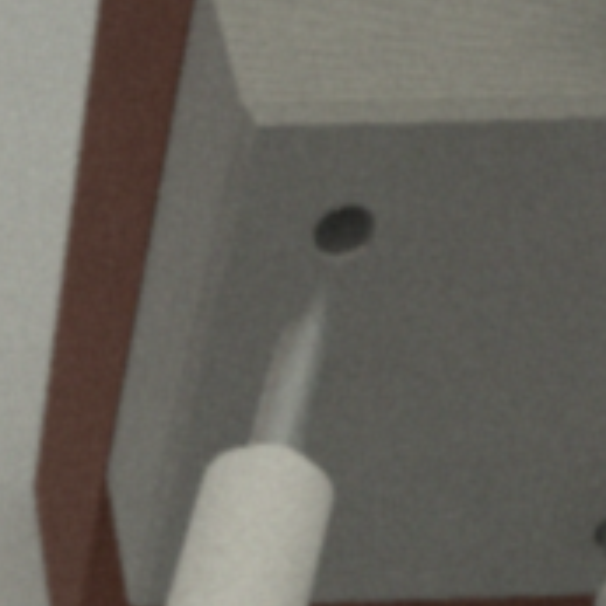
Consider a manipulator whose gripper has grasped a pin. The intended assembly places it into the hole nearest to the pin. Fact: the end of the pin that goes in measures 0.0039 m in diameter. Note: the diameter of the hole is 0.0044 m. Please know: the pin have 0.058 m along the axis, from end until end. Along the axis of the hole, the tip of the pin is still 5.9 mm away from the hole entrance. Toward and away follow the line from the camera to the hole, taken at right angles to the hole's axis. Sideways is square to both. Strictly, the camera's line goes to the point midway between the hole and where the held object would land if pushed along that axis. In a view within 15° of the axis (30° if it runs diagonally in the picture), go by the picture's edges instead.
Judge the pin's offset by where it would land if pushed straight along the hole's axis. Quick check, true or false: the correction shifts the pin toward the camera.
False

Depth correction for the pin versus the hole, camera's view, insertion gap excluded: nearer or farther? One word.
farther

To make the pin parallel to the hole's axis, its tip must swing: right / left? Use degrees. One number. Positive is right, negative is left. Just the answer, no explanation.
-21

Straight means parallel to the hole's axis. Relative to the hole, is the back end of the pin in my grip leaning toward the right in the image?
No
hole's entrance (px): (344, 233)
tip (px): (322, 283)
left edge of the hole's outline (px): (314, 244)
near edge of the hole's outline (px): (338, 211)
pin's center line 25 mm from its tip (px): (247, 566)
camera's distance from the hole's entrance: 13.2 cm
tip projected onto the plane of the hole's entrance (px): (306, 228)
